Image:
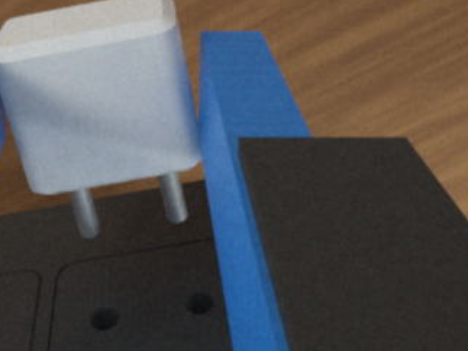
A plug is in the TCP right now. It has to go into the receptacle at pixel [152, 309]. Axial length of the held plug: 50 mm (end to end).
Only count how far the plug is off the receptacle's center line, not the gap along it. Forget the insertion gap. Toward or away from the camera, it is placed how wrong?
Too far away from the camera

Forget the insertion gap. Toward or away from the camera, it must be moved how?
Toward the camera

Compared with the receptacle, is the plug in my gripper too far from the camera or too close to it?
It's too far from the camera.
